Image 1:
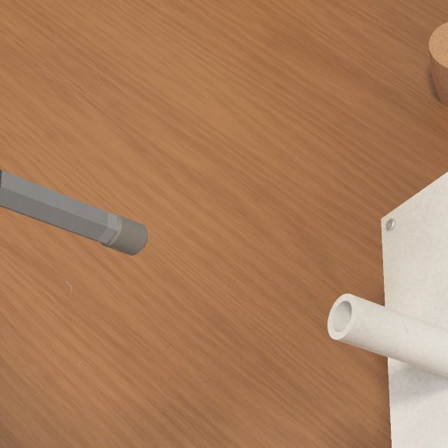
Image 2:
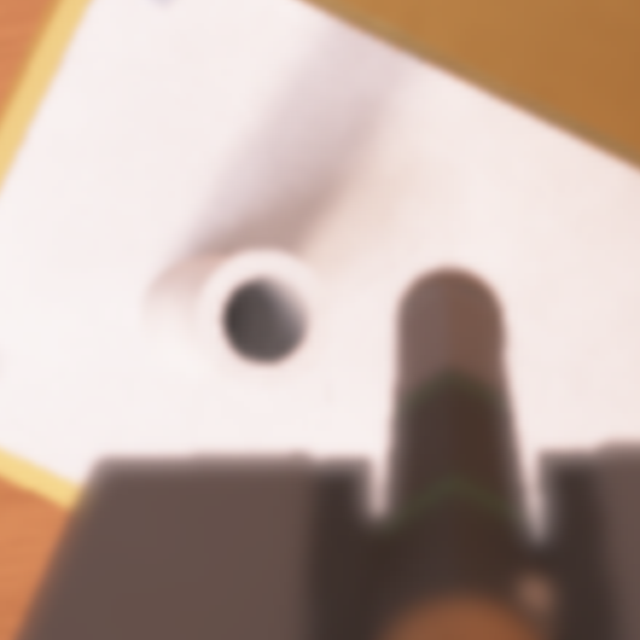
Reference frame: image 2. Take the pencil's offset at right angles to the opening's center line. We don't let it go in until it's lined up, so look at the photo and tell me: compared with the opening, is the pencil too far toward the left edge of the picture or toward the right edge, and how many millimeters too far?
Toward the right edge, 3.1 mm

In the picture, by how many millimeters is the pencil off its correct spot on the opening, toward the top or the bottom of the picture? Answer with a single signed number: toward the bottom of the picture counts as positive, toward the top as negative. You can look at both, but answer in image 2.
-0.8 mm

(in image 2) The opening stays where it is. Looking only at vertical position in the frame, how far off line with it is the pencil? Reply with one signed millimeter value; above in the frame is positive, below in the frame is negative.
+0.8 mm

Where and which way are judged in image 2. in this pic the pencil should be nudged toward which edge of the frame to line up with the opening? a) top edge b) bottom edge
b

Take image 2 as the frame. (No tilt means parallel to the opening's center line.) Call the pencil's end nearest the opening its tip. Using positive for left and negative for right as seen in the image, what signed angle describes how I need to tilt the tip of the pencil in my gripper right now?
13°

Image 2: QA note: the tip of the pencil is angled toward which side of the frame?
Right

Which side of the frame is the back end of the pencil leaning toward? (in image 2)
Left

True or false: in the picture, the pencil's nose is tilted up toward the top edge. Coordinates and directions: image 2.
True
